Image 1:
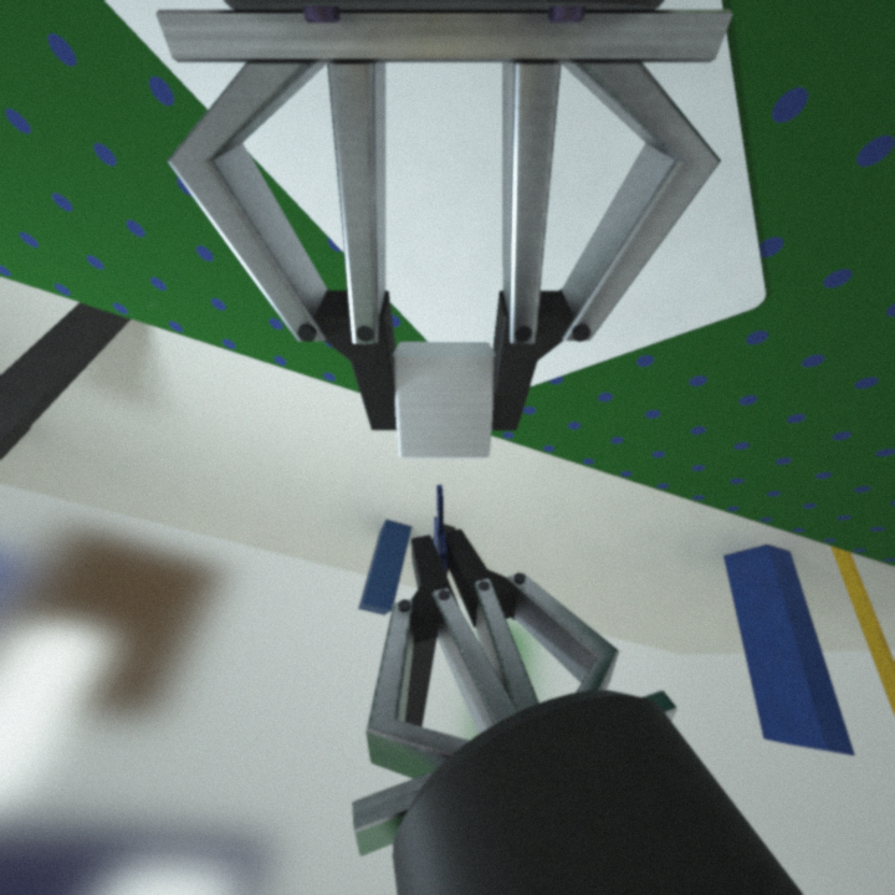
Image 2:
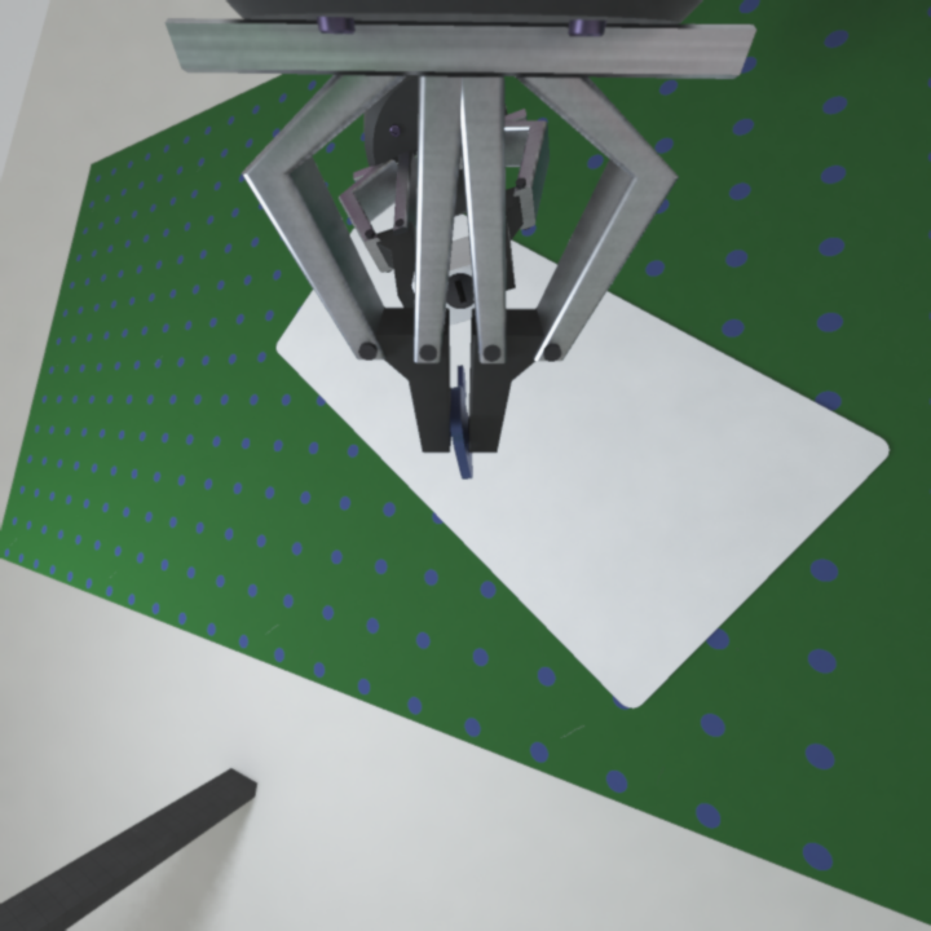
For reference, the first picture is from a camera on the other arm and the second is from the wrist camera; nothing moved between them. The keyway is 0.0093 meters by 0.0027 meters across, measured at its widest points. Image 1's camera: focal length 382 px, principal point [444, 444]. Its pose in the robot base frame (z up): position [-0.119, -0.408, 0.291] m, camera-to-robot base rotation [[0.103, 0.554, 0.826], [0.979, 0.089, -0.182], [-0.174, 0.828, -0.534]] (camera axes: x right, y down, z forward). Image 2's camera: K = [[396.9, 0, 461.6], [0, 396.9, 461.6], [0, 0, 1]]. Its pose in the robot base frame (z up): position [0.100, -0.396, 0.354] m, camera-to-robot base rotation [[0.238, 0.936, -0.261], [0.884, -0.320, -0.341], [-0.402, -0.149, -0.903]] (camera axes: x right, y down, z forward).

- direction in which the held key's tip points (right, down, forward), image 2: [-0.01, -0.74, 0.67]
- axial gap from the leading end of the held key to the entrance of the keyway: 27.4 mm
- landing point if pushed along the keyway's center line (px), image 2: [461, 334]
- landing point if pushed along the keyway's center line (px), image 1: [439, 427]
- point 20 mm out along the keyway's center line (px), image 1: [451, 495]
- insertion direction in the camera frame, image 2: [0.00, -0.73, 0.68]
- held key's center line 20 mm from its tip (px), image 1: [439, 523]

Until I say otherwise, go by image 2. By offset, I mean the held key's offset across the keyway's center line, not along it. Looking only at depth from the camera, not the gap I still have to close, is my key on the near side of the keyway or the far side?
It's on the far side.

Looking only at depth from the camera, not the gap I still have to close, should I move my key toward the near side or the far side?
Toward the near side.

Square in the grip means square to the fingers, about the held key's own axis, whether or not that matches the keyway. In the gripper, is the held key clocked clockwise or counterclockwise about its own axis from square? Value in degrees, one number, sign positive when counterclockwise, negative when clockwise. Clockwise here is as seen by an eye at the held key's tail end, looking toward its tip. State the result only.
+10
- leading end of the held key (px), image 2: [461, 370]

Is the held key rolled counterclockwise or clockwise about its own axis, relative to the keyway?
clockwise

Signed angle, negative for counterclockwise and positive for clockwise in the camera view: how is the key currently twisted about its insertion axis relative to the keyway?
7°
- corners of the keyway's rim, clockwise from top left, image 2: [454, 281], [460, 279], [466, 301], [460, 303]
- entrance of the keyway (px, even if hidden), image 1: [452, 448]
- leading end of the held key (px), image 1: [439, 486]
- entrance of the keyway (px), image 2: [460, 291]
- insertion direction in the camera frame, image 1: [0.00, -0.90, -0.44]
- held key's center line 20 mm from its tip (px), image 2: [462, 402]
